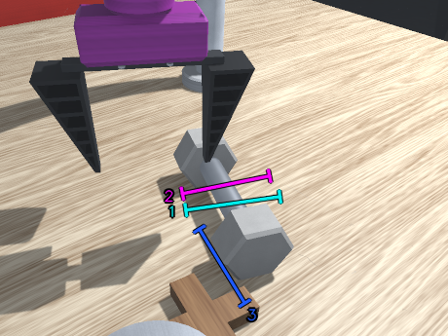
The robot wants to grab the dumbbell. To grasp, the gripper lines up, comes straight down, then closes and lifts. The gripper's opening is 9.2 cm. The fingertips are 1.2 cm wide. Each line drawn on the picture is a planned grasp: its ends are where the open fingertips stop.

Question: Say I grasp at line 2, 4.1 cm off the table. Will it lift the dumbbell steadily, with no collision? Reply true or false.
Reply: false
